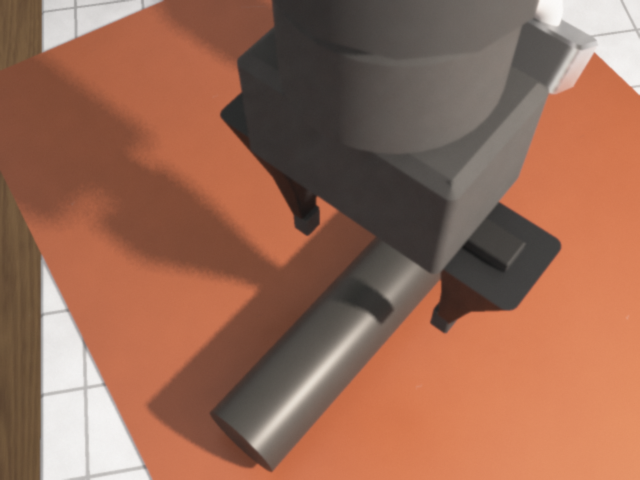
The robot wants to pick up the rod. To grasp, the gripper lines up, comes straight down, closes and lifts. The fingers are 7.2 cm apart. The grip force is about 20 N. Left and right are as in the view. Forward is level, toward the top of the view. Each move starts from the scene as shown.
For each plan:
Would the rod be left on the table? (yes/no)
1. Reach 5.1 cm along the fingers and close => no
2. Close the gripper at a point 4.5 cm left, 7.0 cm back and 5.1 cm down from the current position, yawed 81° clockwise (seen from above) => yes
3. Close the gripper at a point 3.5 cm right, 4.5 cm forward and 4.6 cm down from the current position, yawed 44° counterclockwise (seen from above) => yes
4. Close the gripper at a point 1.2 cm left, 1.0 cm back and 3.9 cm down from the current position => no
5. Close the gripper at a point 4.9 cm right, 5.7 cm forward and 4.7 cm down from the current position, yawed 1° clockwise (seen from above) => yes
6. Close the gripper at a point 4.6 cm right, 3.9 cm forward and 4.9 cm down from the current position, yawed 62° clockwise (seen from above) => yes
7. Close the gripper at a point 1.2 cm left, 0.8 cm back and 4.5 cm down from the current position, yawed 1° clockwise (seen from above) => no
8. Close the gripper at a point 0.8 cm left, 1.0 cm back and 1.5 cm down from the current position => yes
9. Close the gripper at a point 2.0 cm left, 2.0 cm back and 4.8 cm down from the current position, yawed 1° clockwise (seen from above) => no
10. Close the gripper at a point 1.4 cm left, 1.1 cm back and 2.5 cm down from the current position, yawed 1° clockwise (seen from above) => yes
